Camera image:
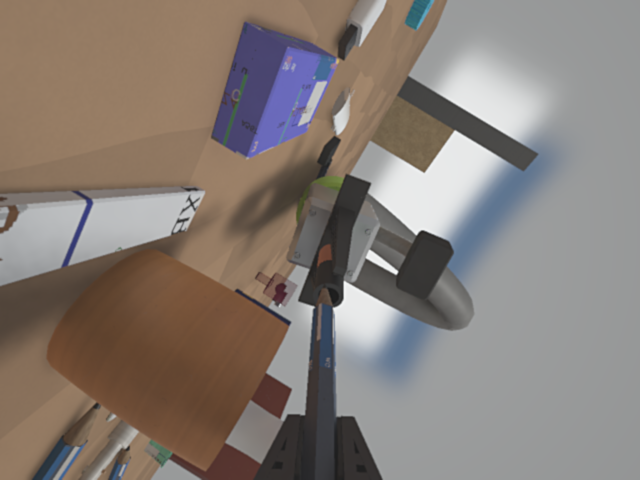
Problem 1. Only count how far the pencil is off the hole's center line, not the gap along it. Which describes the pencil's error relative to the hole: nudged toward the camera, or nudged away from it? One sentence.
It's nudged toward the camera.

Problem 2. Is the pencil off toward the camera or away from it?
toward

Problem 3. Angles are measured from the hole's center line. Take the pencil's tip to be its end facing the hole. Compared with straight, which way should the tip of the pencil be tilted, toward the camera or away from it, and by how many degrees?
Away from the camera, 3°

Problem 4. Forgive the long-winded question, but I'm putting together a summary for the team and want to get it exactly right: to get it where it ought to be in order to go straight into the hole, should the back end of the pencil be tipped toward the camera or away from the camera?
Toward

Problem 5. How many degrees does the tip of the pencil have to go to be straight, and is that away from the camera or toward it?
3°, away from the camera

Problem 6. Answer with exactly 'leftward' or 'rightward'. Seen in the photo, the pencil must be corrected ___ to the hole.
rightward

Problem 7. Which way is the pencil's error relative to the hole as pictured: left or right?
Left

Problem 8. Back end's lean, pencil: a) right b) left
a

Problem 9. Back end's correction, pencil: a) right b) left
b

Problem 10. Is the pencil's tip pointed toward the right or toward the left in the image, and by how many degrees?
Toward the left, 2°
